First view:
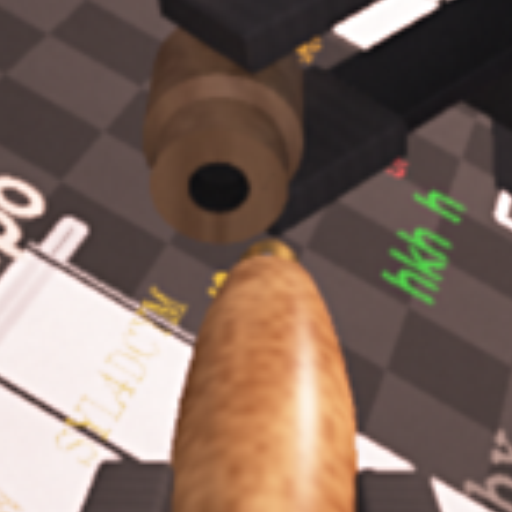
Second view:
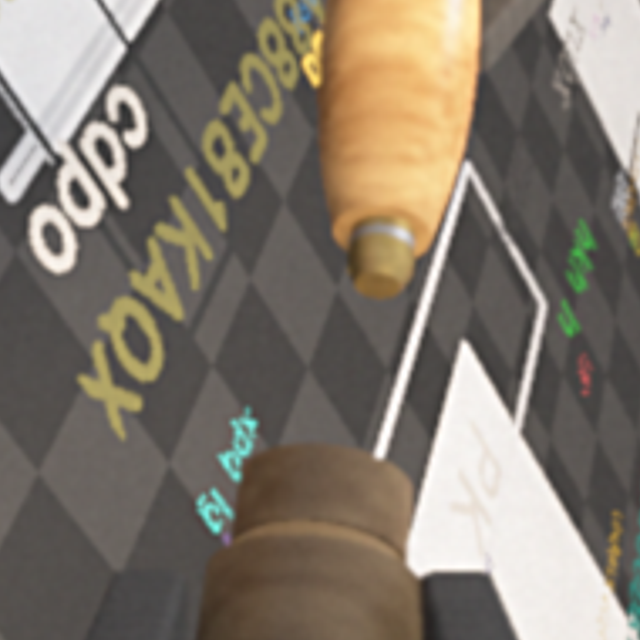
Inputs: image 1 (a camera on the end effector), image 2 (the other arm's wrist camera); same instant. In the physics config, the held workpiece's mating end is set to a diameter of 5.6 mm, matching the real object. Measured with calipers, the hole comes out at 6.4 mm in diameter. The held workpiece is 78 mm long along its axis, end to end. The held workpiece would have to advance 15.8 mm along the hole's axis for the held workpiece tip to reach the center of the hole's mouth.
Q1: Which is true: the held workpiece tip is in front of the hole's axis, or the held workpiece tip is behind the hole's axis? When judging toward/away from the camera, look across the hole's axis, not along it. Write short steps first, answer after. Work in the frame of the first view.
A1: The first view: tip at (269, 256), hole at (218, 187)
The second view: tip at (378, 285), hole at (325, 486)
Let g be the gap along the axis, d the offset away from the first view's camera, and s the offset to the right in the first view
s ≈ 5.2 mm
In the first view it looks 5.9 mm out along the axis: 0.57 g + 0.82 d - 0.02 s = 5.9
In the second view it looks 16.8 mm out along the axis: 0.89 g - 0.09 d + 0.45 s = 16.8
Solving: g = 15.9 mm, d = -3.7 mm
Answer: in front
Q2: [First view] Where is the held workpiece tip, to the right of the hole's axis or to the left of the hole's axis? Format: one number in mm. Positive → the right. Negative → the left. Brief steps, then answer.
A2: Tip at (269, 256), hole at (218, 187)
Gap along the axis ≈ 15.8 mm
Pushed straight in, it lands at (272, 161)
Its miss has a component of 51.8 px to the right
Scale that way ≈ 9.9 px/mm
Offset = 51.8 / 9.9 = 5.2 mm
Answer: 5.2
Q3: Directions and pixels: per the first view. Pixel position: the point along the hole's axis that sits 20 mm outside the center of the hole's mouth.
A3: (208, 313)
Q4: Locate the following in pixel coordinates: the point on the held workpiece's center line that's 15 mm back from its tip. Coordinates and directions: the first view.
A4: (266, 365)
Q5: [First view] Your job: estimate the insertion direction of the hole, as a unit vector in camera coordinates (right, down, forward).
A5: [0.04, -0.46, 0.89]
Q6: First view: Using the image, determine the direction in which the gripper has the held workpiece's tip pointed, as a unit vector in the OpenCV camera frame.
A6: [0.03, -0.46, 0.89]
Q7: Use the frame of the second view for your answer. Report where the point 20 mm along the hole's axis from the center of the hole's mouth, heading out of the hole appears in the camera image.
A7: (348, 280)
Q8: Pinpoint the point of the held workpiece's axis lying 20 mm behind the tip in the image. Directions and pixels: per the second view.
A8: (393, 104)
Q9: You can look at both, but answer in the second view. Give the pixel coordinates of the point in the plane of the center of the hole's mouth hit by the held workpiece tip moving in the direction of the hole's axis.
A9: (362, 455)
